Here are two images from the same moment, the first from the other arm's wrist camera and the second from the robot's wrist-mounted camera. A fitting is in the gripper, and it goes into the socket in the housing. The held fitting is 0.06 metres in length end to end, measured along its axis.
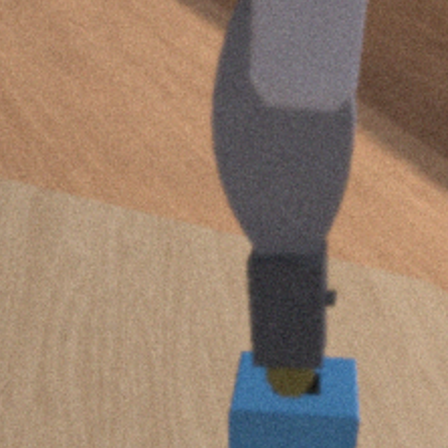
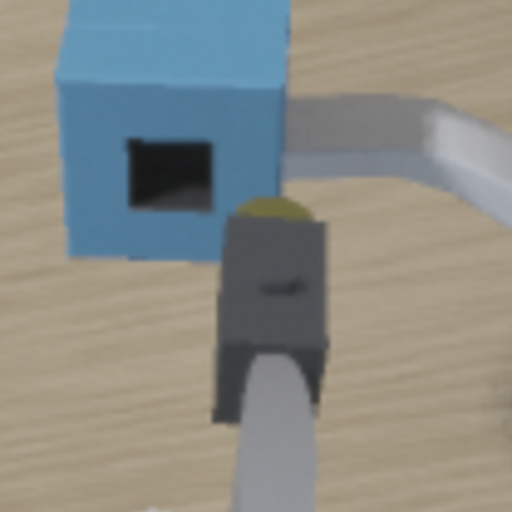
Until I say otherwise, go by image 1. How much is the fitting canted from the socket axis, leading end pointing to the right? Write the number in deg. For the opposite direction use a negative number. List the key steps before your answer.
Leading end at (291, 393)
30 mm back along its center line: (285, 145)
If it were straight, that would be at (308, 143)
The difference has a component of 22.8 px to the left
At about 9.63 px/mm, that's 22.8 / 9.63 = 2.4 mm
Its tail end leans asin(2.4 / 30) = 5° that way, so its leading end points to the right
Final answer: 5
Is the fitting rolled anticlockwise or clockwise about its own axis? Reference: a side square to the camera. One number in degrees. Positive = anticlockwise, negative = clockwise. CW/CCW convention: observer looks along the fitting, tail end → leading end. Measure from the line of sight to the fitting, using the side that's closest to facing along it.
-7
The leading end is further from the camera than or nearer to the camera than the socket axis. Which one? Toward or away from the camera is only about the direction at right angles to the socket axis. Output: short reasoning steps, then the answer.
Image 1: leading end at (291, 393), socket at (296, 382)
Image 2: leading end at (271, 208), socket at (170, 176)
Let g be the gap along the axis, d the offset away from image 1's camera, and s the offset to the right in image 1
s ≈ -0.6 mm
In image 1 it looks -1.4 mm out along the axis: 0.87 g + 0.49 d = -1.4
In image 2 it looks 8.0 mm across the axis (right is positive): -0.99 d - 0.12 s = 8.0
Solving: g = 2.9 mm, d = -8.0 mm
Final answer: Nearer
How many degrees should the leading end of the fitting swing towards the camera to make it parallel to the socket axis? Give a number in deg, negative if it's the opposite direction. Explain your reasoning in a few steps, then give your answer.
If it were straight, the fitting would be seen about 60° from end-on
It's seen about 58° from end-on
Its tail end leans 60 - 58 = 2° nearer to the camera, so its leading end points further from the camera
Final answer: 2
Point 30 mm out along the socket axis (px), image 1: (312, 154)
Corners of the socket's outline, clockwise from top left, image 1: (275, 369), (319, 372), (319, 395), (272, 392)
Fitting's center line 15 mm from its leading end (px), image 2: (269, 348)
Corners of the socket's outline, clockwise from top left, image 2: (128, 140), (211, 143), (211, 211), (131, 208)
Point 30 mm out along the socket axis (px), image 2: (137, 443)
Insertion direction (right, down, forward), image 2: [0.06, -0.74, 0.67]
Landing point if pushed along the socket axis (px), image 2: (272, 186)
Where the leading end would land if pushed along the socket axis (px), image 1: (290, 412)
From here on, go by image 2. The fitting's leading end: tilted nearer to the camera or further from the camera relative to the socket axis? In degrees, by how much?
4° nearer
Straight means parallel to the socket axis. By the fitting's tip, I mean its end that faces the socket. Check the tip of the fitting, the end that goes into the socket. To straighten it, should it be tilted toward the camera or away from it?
Away from it
